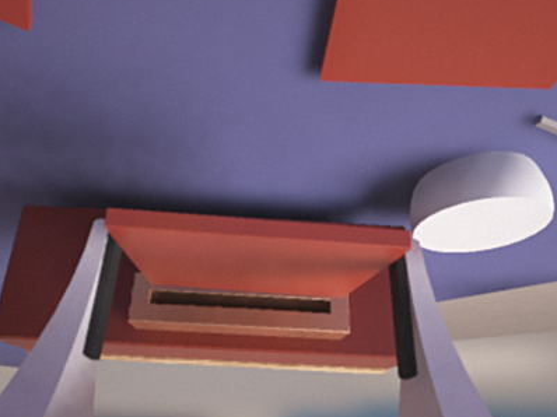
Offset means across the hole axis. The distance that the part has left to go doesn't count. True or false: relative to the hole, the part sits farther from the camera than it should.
True
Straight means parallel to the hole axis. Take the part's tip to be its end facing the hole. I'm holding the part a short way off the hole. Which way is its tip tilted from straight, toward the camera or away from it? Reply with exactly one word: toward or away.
away
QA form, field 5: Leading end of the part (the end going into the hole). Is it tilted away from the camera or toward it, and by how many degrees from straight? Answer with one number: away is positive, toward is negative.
5°
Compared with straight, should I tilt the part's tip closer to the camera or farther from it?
Closer to the camera.
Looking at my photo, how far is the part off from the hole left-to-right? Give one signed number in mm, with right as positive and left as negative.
+2 mm
